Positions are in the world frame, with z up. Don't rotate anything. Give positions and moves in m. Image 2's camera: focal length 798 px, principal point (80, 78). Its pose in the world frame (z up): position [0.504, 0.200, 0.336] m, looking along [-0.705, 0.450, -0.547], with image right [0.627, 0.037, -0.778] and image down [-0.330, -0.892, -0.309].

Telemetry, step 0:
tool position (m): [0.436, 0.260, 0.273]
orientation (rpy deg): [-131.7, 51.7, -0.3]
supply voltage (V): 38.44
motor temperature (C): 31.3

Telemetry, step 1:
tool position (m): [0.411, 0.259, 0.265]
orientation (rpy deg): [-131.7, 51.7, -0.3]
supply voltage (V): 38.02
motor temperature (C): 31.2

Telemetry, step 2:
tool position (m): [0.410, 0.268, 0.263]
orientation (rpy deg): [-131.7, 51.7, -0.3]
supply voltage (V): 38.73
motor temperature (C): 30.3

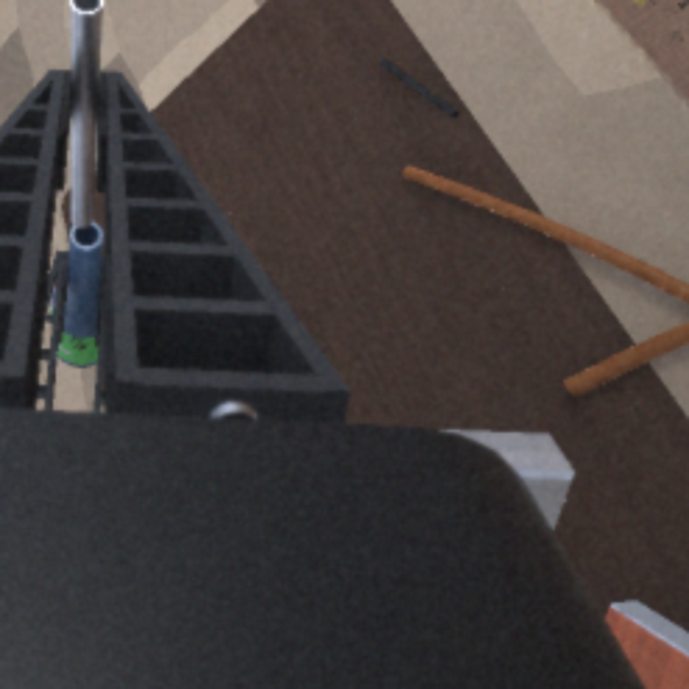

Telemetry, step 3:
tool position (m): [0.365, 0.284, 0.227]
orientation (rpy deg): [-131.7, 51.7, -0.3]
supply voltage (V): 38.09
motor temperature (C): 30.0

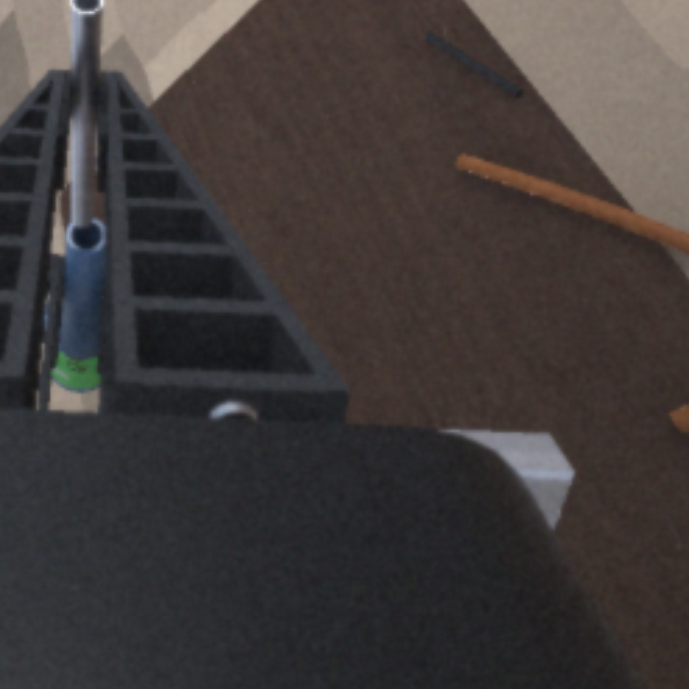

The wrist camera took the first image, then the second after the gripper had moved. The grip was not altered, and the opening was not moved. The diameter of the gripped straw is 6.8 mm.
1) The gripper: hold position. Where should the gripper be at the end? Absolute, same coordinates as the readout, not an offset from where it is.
[0.365, 0.284, 0.227]
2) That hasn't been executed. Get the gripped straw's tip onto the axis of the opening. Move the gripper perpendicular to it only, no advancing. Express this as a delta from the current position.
[0.001, 0.000, -0.001]
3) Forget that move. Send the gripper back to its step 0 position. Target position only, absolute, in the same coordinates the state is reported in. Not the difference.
[0.436, 0.260, 0.273]
